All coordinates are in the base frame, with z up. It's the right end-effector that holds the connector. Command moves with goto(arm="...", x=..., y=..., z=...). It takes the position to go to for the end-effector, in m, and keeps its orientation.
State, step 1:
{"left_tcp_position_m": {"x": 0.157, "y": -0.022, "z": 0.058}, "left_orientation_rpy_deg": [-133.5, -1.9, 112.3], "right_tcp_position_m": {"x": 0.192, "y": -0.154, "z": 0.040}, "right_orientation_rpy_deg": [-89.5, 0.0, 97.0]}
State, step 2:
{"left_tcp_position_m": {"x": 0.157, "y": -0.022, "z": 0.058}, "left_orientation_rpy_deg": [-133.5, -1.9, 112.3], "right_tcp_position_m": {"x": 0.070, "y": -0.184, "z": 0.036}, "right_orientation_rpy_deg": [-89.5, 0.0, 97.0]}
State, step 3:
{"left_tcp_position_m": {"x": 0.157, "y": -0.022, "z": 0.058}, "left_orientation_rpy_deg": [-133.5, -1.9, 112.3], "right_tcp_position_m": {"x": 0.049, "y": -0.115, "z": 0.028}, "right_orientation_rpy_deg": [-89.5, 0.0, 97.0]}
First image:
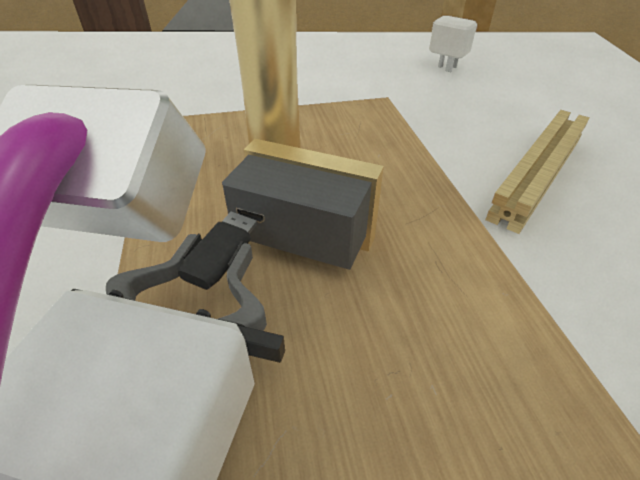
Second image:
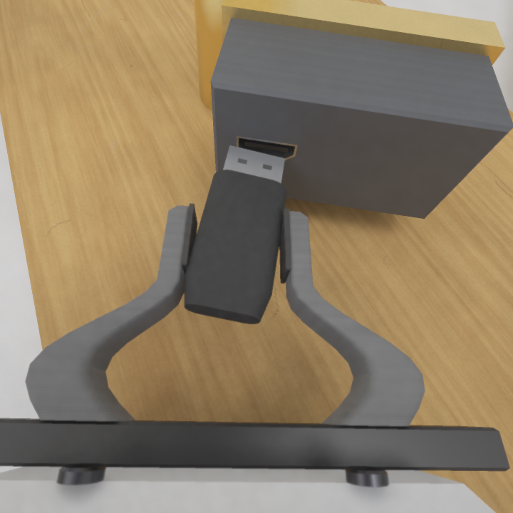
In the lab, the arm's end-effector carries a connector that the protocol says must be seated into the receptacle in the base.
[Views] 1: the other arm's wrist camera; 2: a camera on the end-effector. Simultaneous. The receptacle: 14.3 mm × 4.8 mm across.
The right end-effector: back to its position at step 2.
goto(arm="right", x=0.070, y=-0.184, z=0.036)
